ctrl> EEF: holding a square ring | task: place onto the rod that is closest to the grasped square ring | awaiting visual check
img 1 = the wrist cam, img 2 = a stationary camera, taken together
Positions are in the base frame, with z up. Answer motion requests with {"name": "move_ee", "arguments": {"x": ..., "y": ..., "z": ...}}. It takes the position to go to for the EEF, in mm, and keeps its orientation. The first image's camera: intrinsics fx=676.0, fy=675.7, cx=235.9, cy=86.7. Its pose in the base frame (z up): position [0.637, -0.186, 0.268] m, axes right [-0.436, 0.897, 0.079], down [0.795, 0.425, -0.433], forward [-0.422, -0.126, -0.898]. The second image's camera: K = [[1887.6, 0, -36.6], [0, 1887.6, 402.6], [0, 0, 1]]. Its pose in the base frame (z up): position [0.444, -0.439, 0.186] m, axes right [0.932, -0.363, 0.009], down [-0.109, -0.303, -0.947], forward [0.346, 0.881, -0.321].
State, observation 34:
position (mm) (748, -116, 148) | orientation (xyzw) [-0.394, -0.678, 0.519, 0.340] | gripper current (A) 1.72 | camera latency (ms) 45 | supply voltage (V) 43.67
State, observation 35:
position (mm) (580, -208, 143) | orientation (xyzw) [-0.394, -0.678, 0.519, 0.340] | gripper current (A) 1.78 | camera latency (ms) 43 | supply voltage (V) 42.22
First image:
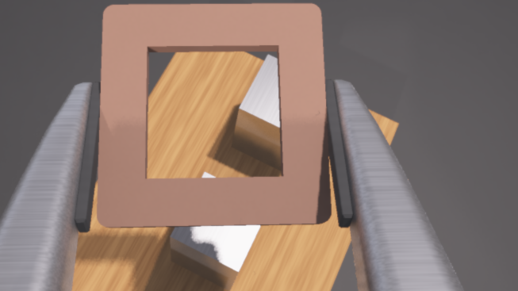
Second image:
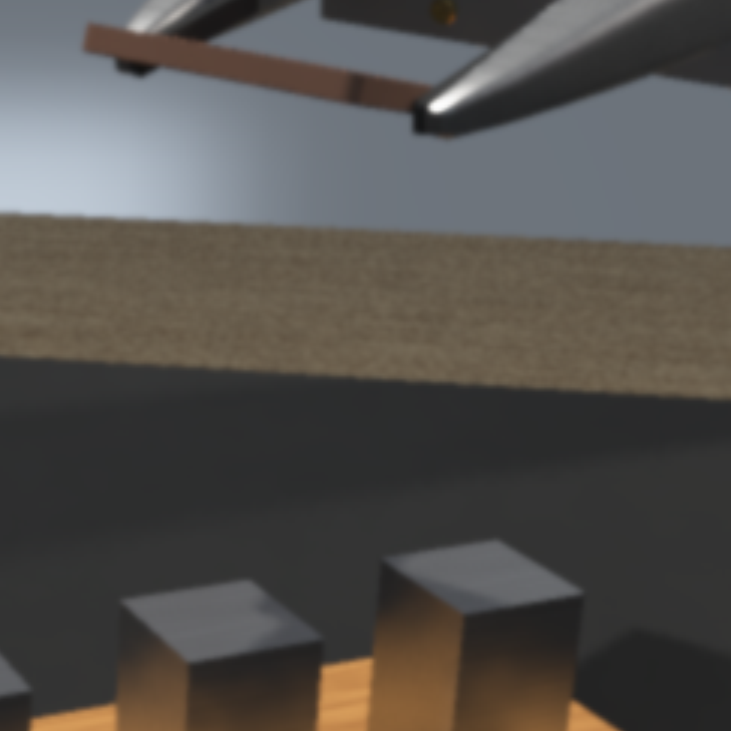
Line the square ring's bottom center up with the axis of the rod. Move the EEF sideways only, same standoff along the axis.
{"name": "move_ee", "arguments": {"x": 577, "y": -202, "z": 143}}
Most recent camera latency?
43 ms
